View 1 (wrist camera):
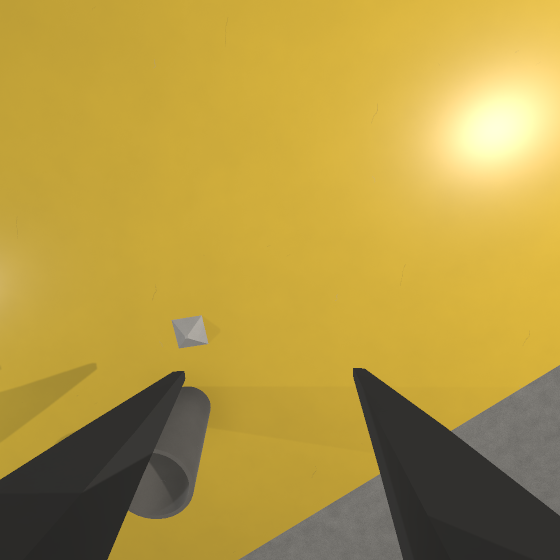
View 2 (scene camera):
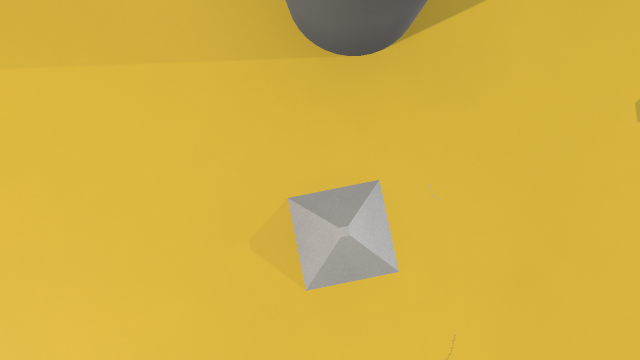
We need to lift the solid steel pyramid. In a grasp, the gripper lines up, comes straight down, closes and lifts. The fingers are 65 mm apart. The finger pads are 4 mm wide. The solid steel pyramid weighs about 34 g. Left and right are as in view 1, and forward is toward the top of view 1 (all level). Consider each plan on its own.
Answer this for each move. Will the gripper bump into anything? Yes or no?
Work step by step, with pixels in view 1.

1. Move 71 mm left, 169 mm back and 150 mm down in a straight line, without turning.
Path of the gripper's tip: (268, 373) to (202, 460)
Height above the table: 200 mm to 50 mm
After 159 mm, a finger hits the cup at (162, 451).
Answer: Yes

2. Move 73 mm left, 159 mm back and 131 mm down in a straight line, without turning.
Path of the gripper's tip: (268, 373) to (193, 466)
Height above the table: 200 mm to 69 mm
After 162 mm, a finger hits the cup at (156, 453).
Answer: Yes
